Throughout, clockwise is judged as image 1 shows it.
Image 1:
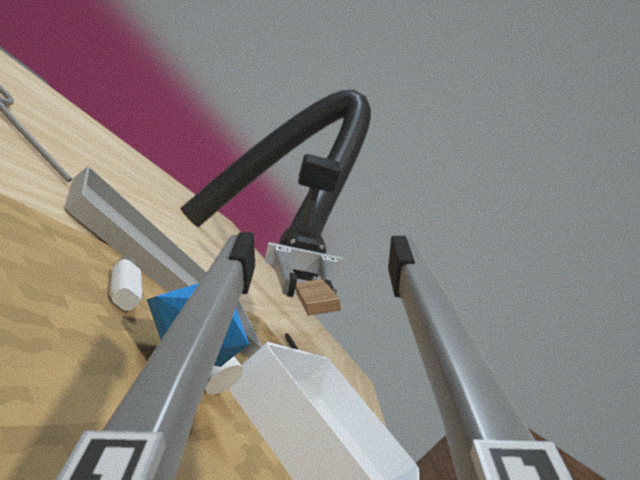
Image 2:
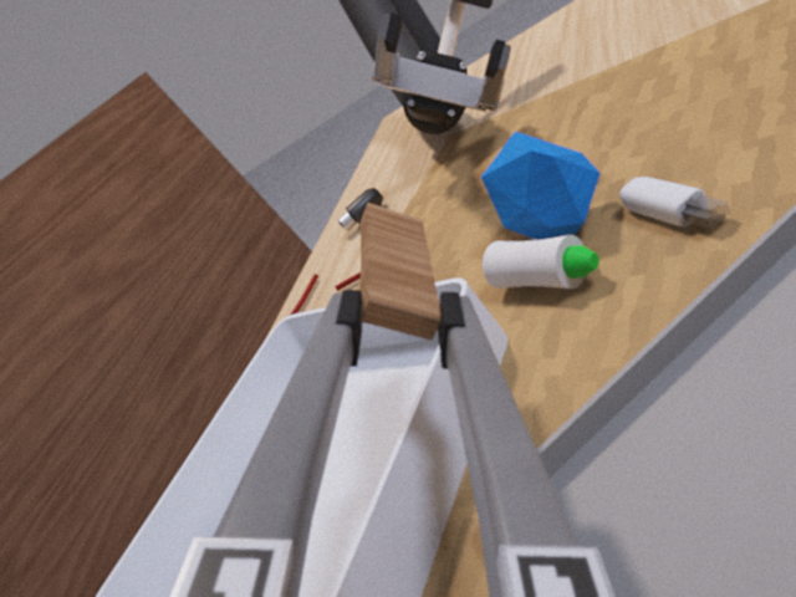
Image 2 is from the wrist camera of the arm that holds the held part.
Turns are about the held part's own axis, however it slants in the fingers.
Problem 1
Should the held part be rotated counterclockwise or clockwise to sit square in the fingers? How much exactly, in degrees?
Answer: clockwise, 19°
